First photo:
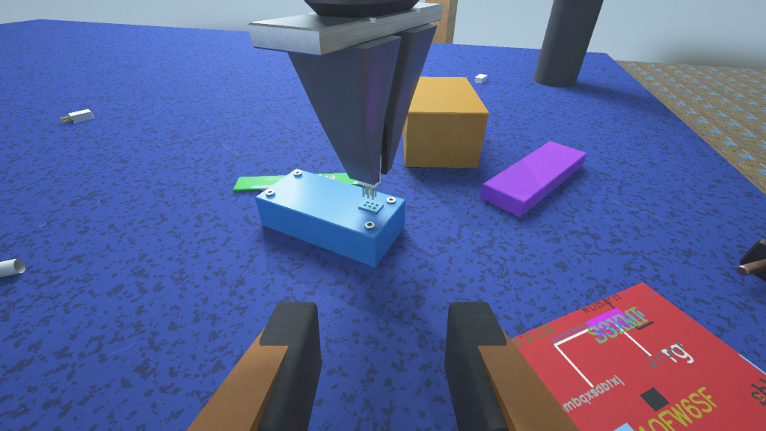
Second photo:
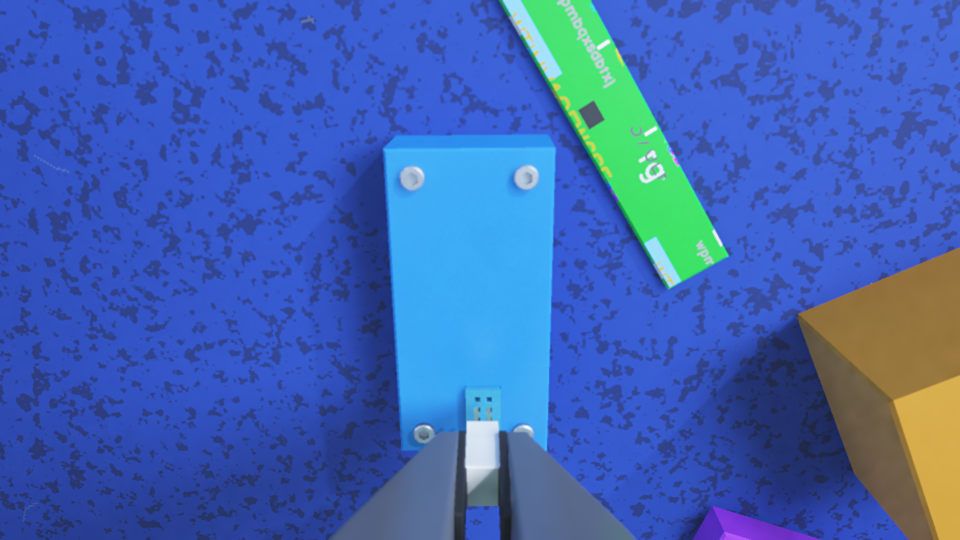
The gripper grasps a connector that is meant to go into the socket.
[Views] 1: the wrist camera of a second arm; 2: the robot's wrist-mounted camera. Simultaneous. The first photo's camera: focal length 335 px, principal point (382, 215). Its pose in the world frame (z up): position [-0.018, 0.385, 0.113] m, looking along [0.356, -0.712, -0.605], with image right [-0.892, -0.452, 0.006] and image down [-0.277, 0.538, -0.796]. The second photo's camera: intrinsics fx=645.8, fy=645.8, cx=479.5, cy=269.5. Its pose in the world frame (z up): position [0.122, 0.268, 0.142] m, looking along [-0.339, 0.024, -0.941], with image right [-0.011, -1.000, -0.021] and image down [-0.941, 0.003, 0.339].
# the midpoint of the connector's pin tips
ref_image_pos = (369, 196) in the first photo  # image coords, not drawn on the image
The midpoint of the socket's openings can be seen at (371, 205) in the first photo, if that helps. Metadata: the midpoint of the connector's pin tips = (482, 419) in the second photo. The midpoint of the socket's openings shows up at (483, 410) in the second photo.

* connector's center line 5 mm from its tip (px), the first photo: (369, 187)
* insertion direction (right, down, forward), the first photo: [-0.01, 0.80, 0.61]
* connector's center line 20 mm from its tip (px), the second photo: (482, 480)
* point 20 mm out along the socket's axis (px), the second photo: (481, 467)
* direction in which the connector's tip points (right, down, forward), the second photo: [0.00, -0.34, 0.94]
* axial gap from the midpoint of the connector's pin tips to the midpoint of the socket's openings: 5 mm
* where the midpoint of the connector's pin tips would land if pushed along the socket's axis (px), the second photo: (483, 407)
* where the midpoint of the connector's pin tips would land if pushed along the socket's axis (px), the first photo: (369, 204)
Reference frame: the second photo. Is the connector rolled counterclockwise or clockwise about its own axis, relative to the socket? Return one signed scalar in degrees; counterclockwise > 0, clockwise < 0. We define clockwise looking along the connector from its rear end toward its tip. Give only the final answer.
-1
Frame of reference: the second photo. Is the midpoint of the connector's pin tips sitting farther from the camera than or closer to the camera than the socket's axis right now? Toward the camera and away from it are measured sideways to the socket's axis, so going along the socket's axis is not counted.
closer
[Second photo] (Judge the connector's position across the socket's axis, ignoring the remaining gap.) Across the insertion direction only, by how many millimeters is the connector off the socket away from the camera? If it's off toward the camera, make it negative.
-1 mm
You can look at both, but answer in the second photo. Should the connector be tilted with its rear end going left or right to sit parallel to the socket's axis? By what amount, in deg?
left, 1°
